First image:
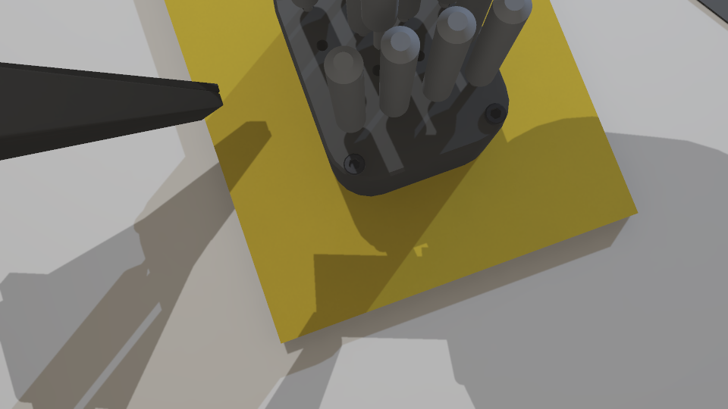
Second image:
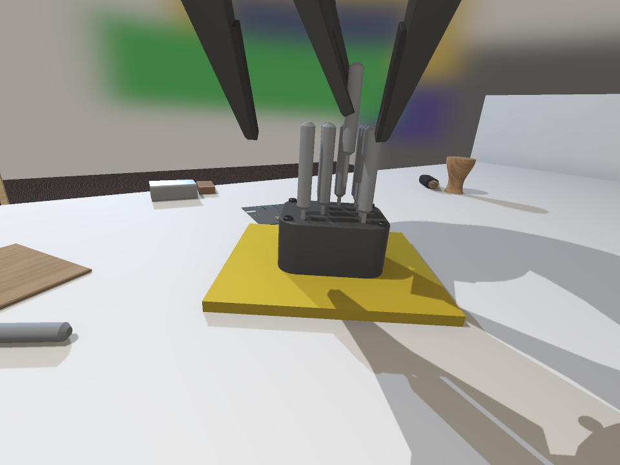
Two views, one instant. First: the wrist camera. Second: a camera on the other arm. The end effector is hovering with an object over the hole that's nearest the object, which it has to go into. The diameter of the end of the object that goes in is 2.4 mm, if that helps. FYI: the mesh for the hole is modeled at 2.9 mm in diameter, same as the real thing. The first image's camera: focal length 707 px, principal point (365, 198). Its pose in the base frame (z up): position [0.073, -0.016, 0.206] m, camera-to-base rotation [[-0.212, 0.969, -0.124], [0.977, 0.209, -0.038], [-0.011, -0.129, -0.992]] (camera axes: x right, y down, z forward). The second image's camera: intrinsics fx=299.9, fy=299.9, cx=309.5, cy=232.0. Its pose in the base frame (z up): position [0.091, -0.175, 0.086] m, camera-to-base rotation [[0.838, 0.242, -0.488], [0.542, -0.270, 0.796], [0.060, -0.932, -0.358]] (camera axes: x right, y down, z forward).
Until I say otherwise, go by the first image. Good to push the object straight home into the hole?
Yes. It's lined up and straight, so slide it straight in.
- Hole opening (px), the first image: (378, 70)
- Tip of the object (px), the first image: (378, 49)
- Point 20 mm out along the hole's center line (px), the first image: (378, 42)
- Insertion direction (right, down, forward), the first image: [0.01, 0.13, 0.99]
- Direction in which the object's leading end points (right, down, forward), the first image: [0.01, 0.13, 0.99]
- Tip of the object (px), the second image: (344, 188)
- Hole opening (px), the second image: (341, 215)
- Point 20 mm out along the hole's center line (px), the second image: (345, 180)
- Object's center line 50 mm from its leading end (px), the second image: (354, 88)
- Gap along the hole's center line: 15 mm
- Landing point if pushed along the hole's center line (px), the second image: (341, 214)
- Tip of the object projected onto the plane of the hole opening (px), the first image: (378, 70)

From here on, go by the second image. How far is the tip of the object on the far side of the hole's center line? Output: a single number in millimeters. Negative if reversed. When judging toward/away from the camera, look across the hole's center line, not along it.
0
